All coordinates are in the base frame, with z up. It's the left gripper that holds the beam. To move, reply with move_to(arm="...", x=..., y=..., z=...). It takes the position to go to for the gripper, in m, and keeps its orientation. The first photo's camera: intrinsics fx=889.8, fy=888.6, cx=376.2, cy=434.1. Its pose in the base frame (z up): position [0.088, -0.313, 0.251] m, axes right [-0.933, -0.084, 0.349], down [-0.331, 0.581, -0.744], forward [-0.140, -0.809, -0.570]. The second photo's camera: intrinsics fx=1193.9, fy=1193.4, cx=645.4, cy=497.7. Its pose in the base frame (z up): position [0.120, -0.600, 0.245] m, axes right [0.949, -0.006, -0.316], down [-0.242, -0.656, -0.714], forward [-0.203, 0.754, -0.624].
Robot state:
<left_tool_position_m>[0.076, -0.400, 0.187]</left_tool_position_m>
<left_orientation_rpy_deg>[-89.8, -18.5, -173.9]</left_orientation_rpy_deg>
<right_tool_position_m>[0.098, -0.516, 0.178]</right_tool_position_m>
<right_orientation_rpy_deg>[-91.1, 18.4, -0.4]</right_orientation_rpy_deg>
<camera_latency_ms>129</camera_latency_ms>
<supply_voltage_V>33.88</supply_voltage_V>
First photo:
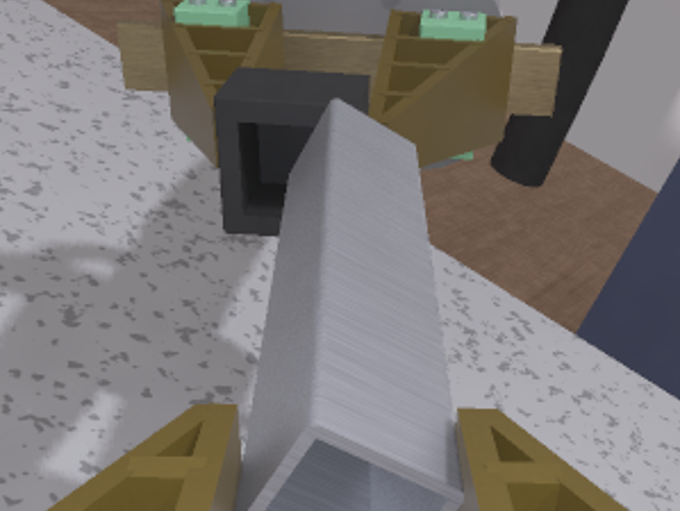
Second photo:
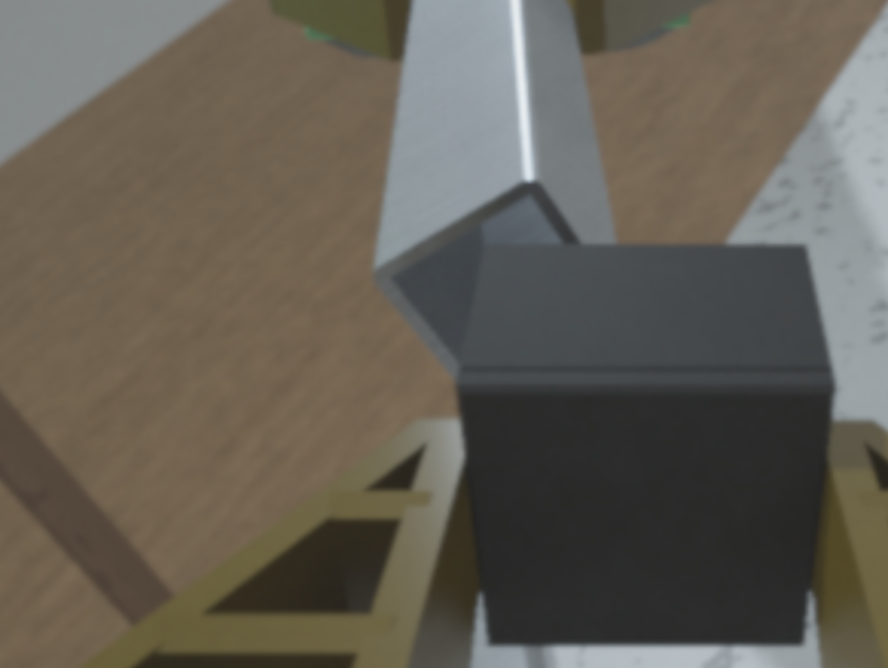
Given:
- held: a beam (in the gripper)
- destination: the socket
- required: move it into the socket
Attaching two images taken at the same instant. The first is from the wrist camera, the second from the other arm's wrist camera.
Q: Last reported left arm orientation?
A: [-89.8, -18.5, -173.9]

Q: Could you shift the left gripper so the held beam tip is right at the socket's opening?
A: move_to(arm="left", x=0.088, y=-0.406, z=0.177)
